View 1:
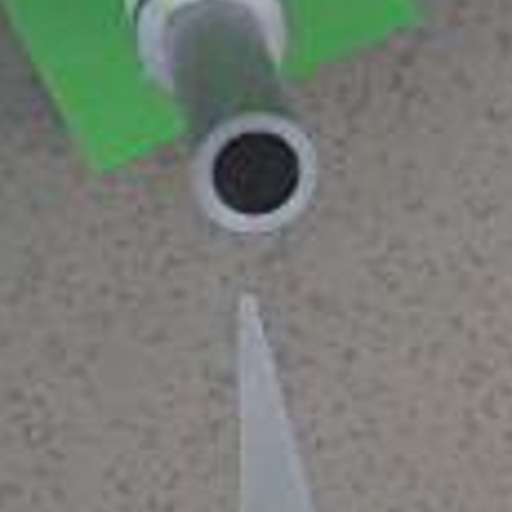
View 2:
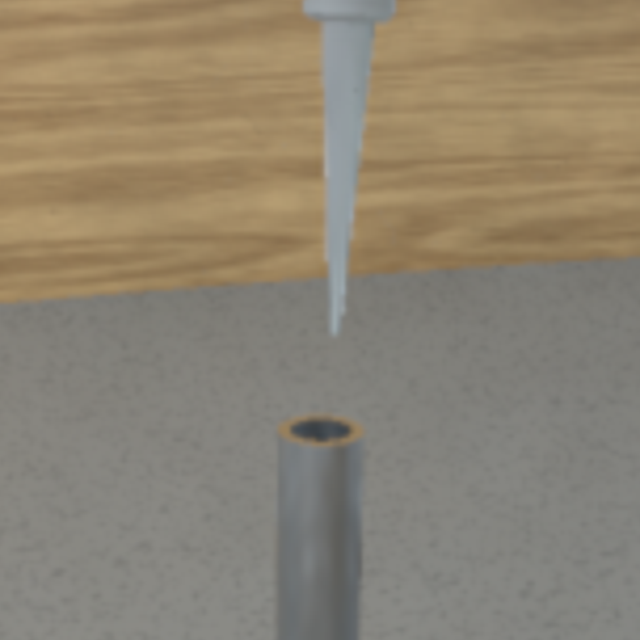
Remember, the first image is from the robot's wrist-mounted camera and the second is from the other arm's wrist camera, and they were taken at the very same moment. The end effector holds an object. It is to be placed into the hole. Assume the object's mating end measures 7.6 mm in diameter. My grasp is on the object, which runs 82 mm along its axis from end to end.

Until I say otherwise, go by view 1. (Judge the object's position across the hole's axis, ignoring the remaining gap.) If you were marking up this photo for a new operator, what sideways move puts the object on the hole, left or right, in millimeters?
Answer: Right, 4.2 mm
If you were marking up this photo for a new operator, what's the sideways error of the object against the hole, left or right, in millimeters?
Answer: Left, 4.2 mm
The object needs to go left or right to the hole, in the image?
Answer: Right
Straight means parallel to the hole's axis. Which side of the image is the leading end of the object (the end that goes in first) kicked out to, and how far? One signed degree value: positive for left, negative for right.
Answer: -4°
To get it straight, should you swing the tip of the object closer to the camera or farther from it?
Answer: farther
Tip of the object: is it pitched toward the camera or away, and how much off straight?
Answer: Toward, 7°
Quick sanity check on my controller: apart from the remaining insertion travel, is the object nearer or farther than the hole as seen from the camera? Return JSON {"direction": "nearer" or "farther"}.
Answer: {"direction": "farther"}
